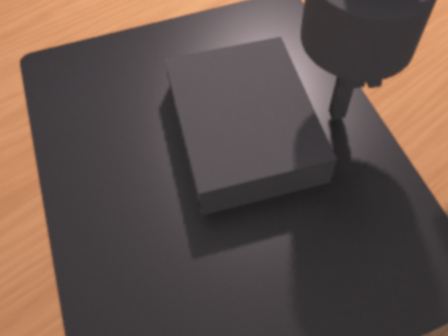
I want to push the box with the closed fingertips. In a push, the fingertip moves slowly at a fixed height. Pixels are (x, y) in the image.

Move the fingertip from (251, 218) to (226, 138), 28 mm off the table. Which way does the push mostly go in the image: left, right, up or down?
up

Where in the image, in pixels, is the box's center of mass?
(244, 118)

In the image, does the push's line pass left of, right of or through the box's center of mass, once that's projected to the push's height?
Left of it

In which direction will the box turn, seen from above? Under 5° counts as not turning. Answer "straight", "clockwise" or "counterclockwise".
clockwise
